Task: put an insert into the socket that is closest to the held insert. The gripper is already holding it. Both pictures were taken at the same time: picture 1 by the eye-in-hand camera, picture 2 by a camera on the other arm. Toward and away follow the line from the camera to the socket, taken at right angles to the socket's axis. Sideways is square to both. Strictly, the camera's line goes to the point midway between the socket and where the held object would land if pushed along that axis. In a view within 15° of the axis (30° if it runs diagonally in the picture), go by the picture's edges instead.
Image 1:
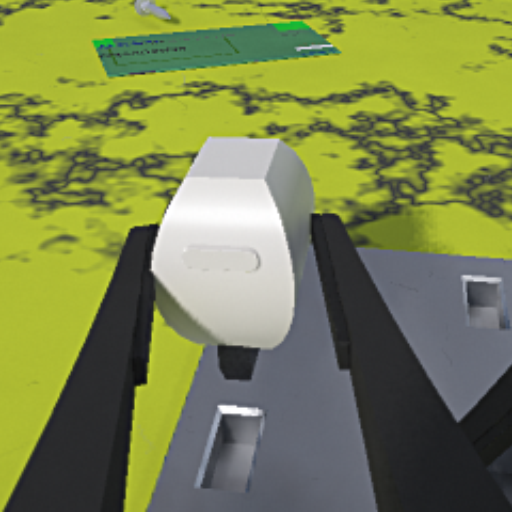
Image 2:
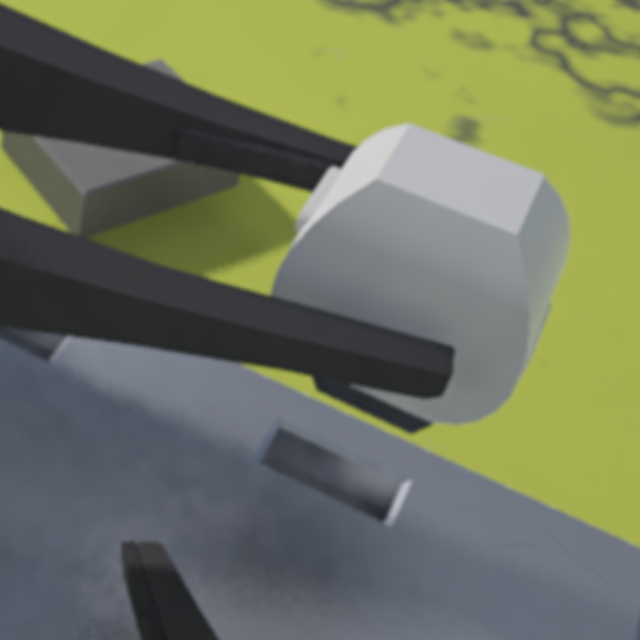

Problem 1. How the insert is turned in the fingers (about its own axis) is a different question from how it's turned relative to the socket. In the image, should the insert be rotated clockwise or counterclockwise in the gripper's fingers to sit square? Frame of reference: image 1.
counterclockwise
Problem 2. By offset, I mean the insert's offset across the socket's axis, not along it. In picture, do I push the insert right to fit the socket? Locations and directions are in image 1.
No
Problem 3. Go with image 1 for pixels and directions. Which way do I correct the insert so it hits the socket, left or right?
left
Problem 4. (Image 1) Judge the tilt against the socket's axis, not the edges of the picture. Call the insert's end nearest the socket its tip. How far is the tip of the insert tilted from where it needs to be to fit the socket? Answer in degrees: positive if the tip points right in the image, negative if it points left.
+2°
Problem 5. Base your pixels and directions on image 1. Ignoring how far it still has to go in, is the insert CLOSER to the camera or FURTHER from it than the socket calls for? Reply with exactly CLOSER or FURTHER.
FURTHER
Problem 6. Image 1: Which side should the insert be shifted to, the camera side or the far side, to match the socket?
The camera side, 0.8 mm.
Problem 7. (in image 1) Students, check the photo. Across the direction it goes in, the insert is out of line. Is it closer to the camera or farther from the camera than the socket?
Farther
